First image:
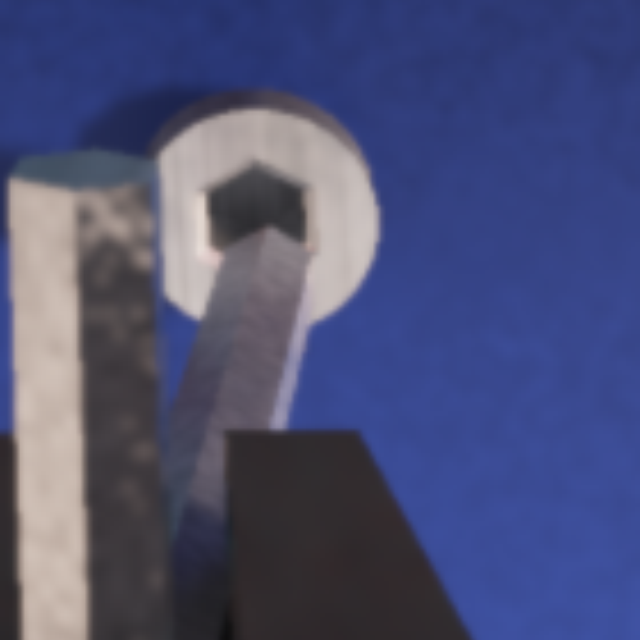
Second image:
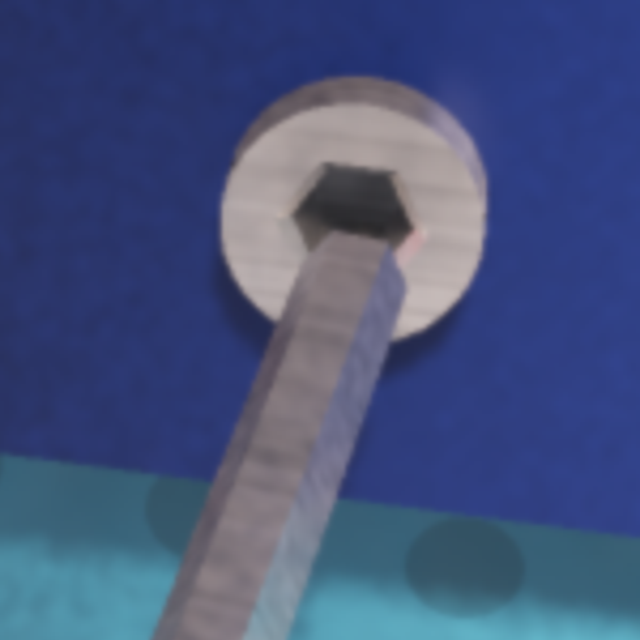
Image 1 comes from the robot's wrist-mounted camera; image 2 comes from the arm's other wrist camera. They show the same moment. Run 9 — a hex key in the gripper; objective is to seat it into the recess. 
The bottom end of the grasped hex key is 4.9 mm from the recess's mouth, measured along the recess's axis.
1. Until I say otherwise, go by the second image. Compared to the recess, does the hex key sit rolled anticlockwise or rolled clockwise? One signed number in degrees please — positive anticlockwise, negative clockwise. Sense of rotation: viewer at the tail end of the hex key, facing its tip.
-2

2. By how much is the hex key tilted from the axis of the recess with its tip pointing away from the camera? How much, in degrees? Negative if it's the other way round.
-8

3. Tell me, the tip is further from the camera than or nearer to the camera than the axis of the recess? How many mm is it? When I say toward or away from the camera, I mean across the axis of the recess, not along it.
Nearer, 0.3 mm
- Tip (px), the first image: (269, 273)
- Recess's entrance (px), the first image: (256, 223)
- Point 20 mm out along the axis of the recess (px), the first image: (283, 404)
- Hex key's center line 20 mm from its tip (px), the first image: (230, 412)
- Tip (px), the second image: (355, 272)
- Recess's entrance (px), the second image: (351, 227)
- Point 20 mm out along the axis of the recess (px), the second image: (314, 451)
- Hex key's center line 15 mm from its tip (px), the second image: (278, 479)
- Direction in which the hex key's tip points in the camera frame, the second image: [0.26, -0.67, 0.70]
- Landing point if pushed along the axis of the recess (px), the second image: (363, 223)
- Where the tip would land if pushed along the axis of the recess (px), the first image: (263, 232)

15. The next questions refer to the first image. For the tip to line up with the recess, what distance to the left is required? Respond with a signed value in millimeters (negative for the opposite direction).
+0.3
